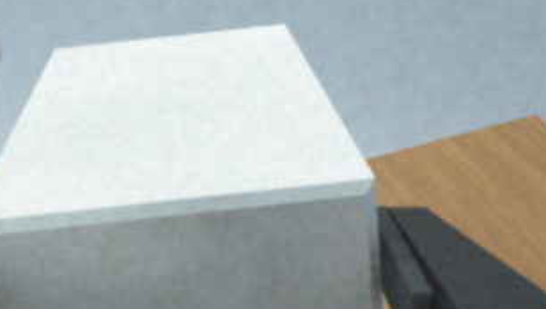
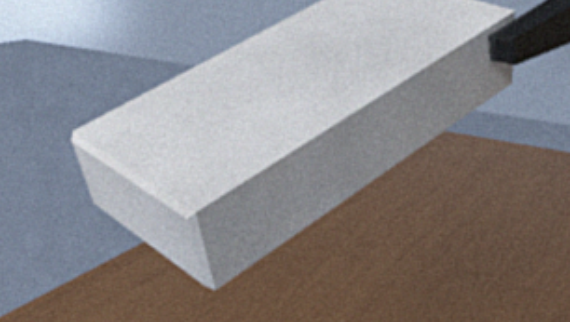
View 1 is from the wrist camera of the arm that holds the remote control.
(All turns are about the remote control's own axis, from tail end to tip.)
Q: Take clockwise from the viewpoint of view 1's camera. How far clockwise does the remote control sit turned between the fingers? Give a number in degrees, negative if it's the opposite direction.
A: -6

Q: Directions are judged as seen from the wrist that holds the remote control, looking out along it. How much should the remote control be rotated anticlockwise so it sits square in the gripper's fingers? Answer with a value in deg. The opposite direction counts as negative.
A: -6
